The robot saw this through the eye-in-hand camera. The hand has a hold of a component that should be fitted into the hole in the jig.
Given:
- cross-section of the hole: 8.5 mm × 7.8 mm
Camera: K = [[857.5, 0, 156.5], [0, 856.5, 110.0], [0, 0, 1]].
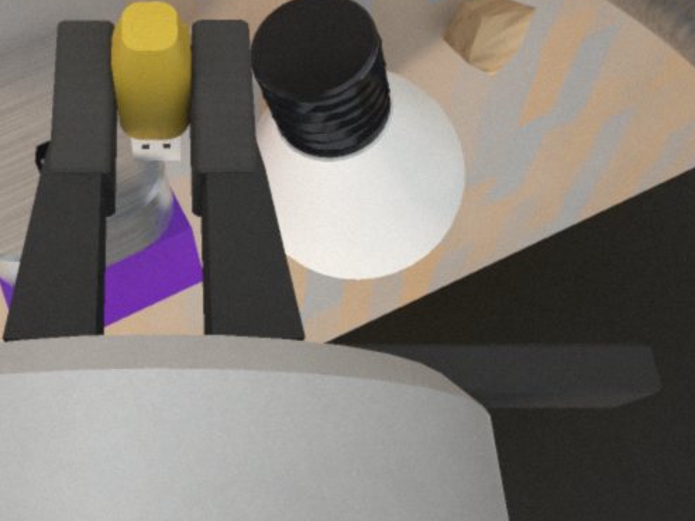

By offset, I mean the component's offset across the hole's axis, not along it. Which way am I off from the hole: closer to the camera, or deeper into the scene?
Closer to the camera.
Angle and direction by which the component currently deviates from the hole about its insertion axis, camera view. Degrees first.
23.6° clockwise
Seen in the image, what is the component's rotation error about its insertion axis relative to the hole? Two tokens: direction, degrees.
clockwise 23.6
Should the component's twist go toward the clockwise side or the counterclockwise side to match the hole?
counterclockwise
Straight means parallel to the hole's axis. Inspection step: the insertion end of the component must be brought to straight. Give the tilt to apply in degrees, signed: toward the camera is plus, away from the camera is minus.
8.6°
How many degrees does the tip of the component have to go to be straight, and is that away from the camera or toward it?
8.6°, toward the camera
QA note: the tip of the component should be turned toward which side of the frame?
Right
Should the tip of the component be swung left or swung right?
It should be swung right.
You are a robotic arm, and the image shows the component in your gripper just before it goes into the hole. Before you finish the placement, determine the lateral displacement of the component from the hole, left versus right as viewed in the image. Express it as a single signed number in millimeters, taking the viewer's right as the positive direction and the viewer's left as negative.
+17.2 mm
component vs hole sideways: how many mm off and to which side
17.2 mm, right
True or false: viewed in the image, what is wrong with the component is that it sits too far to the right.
True
